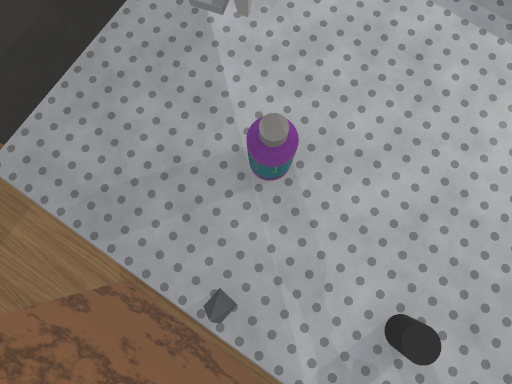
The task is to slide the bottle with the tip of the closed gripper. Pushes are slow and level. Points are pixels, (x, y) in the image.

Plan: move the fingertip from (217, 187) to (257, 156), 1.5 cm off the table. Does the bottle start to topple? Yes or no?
No
